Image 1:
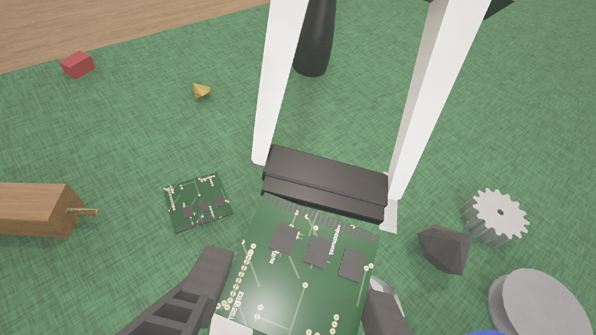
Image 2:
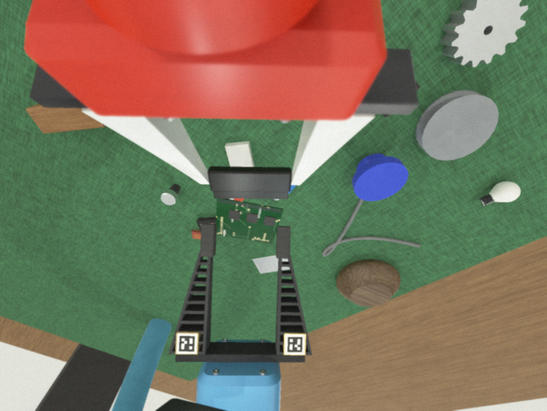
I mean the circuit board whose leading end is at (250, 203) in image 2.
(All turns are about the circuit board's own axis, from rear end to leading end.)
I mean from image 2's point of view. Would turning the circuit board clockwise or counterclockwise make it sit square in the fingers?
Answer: Counterclockwise
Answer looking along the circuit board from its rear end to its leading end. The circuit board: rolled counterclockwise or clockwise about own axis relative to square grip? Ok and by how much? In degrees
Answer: Counterclockwise, 5°
